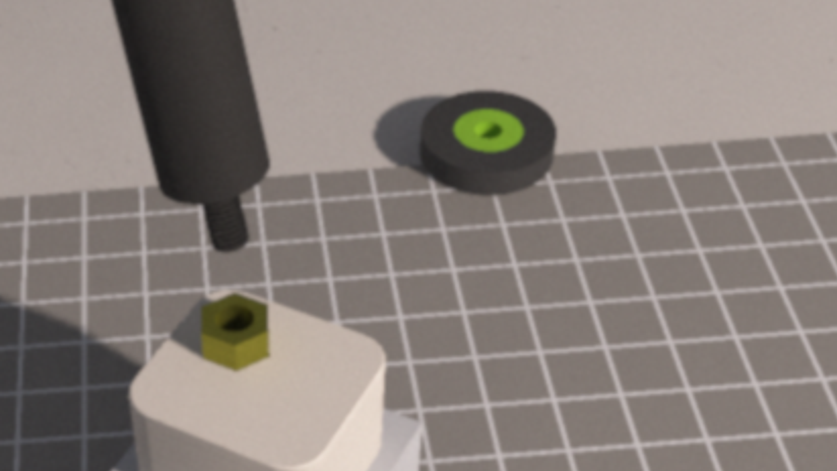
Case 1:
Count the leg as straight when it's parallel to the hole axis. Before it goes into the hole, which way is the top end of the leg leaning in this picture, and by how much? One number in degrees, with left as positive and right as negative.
9°

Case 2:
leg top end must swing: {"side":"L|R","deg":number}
{"side":"R","deg":9}

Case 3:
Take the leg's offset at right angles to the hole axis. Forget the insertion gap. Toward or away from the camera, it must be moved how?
Away from the camera

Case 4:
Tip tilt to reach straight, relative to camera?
8° away from the camera.

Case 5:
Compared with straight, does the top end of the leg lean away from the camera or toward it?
away

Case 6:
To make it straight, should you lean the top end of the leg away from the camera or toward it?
toward
